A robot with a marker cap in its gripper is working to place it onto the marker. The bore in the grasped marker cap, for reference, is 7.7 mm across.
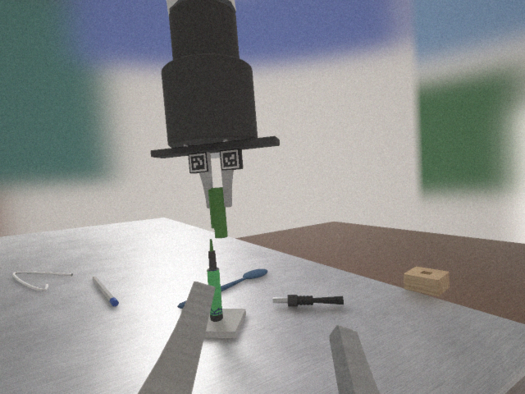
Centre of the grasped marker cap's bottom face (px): (221, 237)
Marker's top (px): (210, 239)
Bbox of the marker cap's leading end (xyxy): [215, 236, 227, 238]
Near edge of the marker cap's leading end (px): (221, 238)
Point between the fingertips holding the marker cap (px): (219, 207)
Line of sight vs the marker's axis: 80°
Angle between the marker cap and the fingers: 0°
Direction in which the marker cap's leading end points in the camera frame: [0.08, 1.00, 0.04]
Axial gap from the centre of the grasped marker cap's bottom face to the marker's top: 2.5 mm
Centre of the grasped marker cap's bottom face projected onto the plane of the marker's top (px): (221, 240)
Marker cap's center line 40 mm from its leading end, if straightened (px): (218, 191)
